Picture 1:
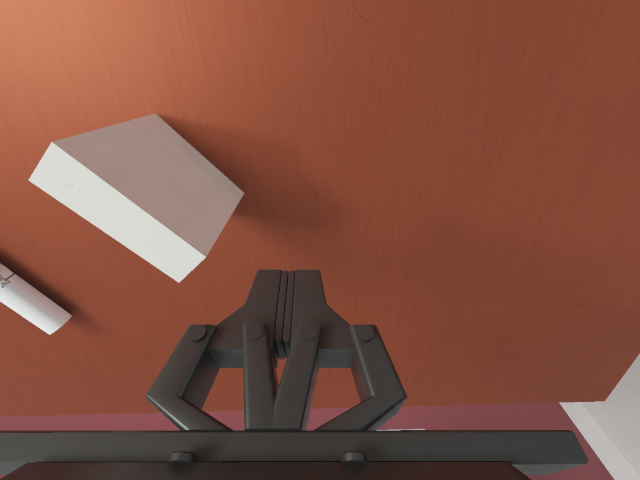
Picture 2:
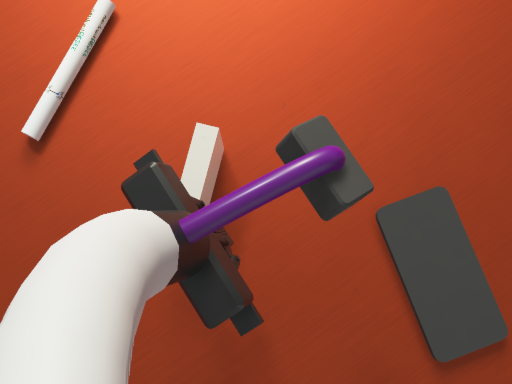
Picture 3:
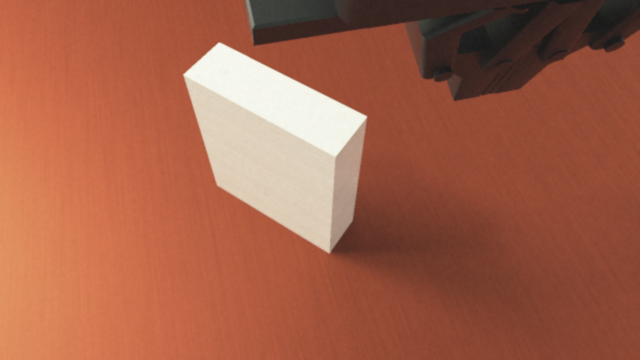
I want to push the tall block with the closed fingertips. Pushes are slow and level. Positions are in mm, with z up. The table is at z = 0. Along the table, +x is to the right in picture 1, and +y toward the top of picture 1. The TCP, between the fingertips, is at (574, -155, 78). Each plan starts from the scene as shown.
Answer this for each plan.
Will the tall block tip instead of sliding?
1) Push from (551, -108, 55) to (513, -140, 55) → Yes.
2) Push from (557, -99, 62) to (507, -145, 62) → Yes.
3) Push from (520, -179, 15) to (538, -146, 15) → No.
